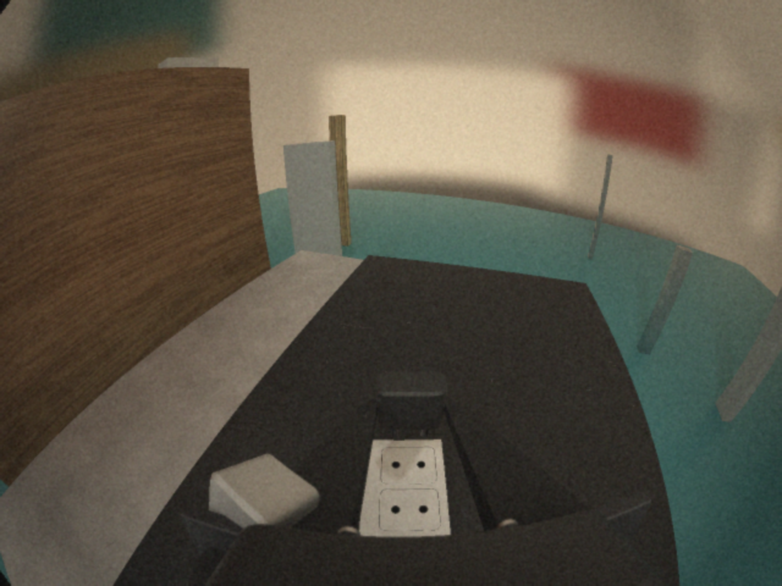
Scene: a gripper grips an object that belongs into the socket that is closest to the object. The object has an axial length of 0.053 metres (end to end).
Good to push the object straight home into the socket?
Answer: Yes. It's lined up and straight, so push it straight in.

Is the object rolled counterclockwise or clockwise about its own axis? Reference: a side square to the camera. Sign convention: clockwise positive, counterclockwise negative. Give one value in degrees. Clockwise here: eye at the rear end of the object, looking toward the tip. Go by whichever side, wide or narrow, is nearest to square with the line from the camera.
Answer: -3.2

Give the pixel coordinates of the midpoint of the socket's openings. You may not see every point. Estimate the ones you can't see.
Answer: [408, 464]

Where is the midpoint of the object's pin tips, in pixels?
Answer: [409, 435]

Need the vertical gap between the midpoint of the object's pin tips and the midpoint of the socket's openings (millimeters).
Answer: 42.8

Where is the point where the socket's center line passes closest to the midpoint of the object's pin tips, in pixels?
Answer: [409, 435]

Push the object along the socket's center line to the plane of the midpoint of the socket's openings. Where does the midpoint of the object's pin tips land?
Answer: [408, 464]

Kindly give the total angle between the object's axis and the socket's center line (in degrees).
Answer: 0.3
